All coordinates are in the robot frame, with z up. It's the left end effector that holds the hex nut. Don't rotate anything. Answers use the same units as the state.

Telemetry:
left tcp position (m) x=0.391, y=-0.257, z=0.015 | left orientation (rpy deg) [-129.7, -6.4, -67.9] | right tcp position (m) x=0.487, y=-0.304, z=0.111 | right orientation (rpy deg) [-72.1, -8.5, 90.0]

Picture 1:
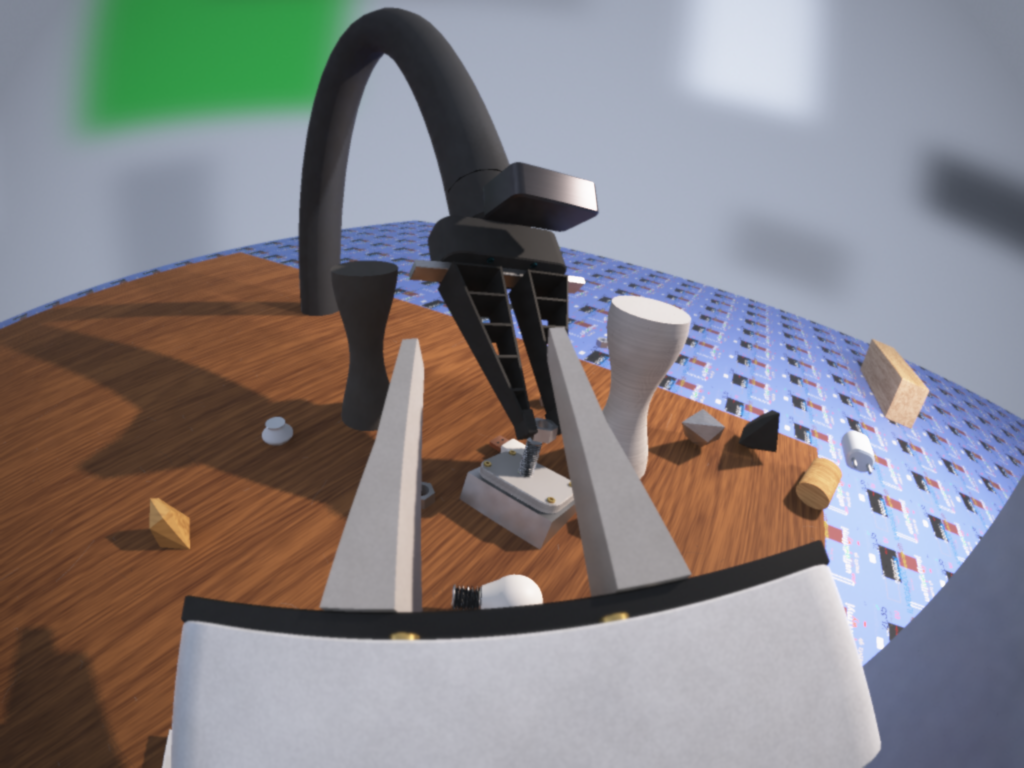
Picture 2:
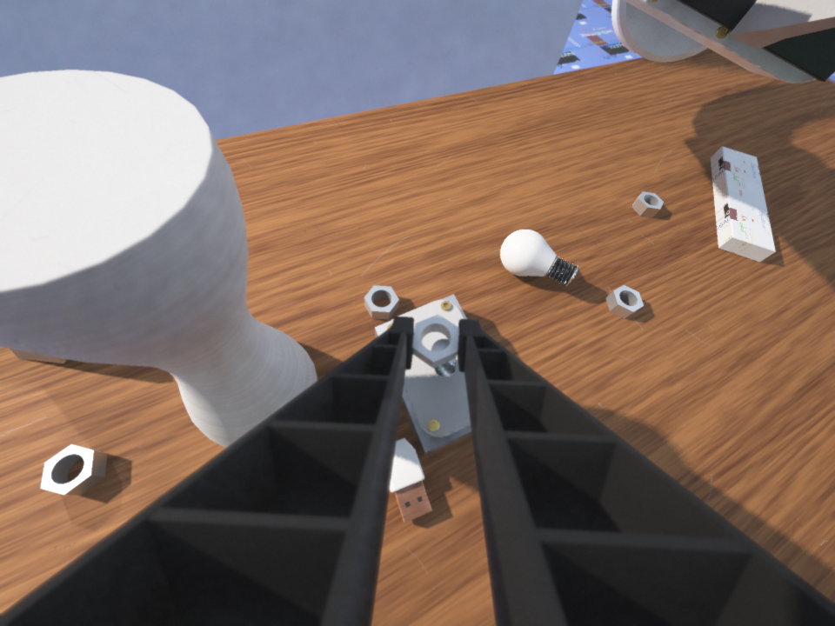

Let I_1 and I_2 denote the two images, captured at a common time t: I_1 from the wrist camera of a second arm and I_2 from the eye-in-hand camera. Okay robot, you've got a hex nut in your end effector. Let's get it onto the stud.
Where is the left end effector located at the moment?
x=0.391, y=-0.257, z=0.015
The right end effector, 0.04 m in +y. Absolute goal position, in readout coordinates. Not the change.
x=0.487, y=-0.264, z=0.111
